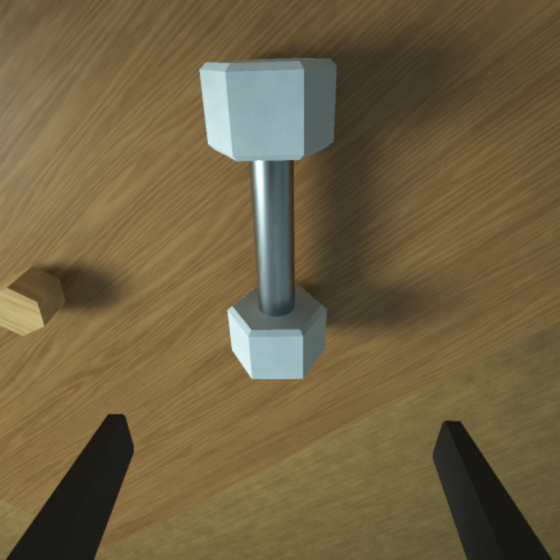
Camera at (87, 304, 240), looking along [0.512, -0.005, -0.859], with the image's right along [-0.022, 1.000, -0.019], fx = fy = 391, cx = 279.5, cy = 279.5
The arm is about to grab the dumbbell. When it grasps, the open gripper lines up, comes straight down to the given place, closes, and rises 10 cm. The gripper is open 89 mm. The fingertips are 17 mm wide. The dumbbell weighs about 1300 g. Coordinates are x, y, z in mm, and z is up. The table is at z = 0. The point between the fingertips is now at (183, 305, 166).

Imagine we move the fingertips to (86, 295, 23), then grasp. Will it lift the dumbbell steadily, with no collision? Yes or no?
No

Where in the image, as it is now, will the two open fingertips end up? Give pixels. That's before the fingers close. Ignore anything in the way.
(177, 44) and (364, 45)

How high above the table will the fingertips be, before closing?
23 mm

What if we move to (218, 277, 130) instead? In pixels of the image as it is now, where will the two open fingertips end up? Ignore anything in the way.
(107, 412) and (321, 416)

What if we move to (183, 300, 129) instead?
(149, 347) and (390, 351)

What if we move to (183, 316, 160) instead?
(172, 415) and (466, 421)

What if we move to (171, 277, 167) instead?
(15, 403) and (343, 409)

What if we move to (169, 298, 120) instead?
(145, 301) and (385, 305)
